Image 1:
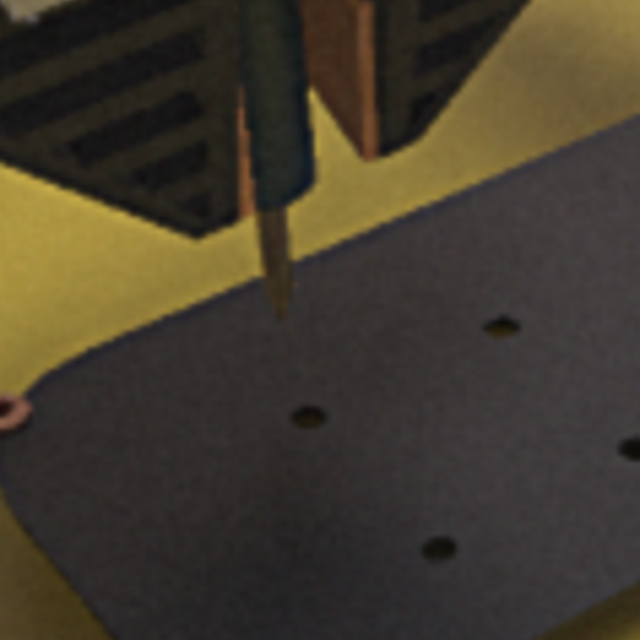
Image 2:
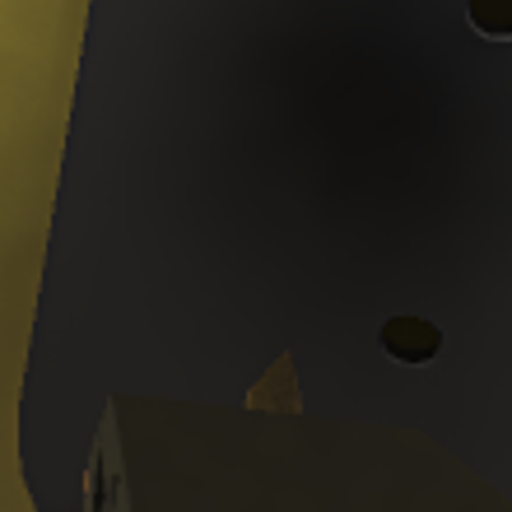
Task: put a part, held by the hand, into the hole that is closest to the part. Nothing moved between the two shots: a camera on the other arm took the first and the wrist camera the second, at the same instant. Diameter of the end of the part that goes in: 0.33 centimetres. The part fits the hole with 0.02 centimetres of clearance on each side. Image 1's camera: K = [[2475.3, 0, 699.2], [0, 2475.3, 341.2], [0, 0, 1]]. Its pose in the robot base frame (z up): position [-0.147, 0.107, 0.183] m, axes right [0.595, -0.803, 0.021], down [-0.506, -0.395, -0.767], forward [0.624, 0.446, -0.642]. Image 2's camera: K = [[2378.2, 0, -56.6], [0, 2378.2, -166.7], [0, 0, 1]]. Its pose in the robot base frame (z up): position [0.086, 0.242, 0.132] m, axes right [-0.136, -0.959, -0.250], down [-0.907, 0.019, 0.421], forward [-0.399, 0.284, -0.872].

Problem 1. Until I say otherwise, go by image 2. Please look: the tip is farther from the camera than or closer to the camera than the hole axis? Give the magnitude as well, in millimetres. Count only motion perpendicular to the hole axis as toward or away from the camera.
2.5 mm closer
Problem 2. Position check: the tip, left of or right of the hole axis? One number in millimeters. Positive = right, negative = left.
-7.4
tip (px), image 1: (282, 322)
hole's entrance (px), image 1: (308, 415)
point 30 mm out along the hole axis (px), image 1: (284, 191)
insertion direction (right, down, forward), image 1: [-0.02, 0.77, 0.64]
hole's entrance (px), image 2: (410, 341)
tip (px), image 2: (287, 354)
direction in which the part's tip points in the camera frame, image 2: [0.28, -0.39, 0.87]
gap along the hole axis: 7.1 mm
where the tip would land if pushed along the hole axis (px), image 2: (300, 287)
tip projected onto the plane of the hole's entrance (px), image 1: (288, 371)
